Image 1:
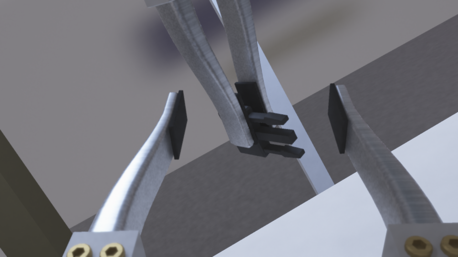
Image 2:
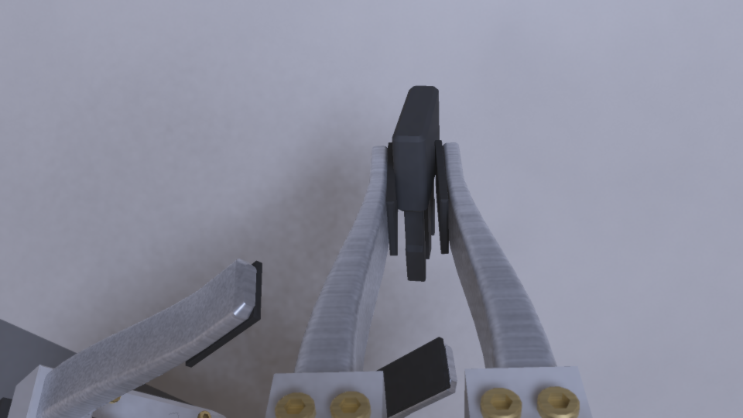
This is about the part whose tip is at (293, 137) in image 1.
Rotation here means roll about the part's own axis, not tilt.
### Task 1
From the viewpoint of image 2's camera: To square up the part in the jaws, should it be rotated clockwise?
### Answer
No
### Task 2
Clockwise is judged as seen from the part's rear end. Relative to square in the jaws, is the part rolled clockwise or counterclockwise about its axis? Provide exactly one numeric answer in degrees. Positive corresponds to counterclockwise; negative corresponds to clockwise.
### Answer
-9
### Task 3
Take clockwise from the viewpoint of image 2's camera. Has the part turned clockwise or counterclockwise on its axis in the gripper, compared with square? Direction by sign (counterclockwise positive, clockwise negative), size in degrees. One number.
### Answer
-9
